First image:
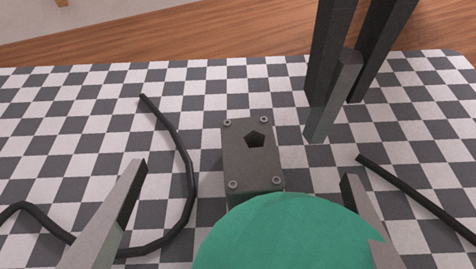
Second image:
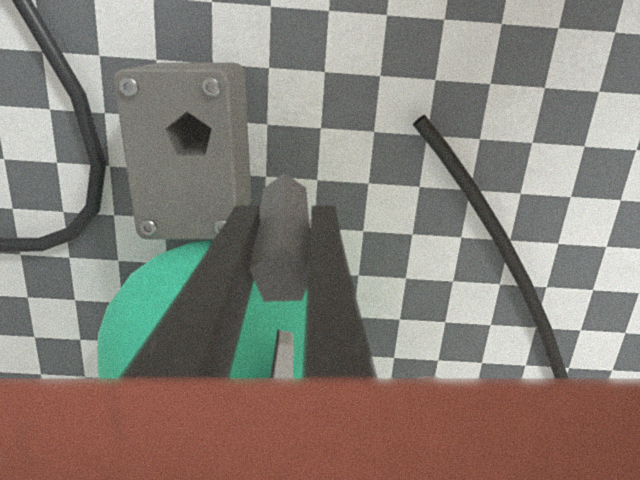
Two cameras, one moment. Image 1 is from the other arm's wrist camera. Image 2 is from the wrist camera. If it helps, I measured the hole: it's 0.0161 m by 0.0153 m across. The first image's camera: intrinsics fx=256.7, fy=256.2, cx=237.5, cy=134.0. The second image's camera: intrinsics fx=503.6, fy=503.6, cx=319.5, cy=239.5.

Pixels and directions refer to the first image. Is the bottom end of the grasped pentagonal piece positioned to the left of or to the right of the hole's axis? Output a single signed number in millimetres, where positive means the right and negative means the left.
37
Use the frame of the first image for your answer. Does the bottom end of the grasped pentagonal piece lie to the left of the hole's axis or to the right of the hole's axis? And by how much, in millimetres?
37 mm right
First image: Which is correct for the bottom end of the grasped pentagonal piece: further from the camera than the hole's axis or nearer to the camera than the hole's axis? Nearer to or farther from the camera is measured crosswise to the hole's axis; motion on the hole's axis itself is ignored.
Nearer
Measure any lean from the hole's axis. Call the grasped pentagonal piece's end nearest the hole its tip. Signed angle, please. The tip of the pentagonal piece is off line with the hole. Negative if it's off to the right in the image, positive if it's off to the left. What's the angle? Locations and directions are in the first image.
3.0°
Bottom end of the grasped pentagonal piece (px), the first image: (313, 136)
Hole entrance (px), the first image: (254, 139)
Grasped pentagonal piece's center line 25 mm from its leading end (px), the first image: (325, 108)
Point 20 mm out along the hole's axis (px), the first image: (255, 121)
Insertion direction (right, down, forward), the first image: [0.03, 0.60, 0.80]
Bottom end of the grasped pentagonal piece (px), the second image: (285, 194)
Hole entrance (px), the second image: (189, 136)
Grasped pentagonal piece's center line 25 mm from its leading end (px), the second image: (284, 222)
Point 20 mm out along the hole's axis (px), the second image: (173, 148)
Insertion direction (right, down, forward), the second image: [0.00, -0.38, 0.93]
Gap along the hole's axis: 19 mm
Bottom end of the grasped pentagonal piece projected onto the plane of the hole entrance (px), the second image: (288, 179)
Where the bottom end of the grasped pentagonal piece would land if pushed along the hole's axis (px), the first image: (307, 152)
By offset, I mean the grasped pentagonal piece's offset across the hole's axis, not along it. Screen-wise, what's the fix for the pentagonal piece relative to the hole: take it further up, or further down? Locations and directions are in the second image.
Take it further up on the screen.
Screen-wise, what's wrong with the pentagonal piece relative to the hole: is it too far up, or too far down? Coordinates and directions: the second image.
It's too far down on the screen.
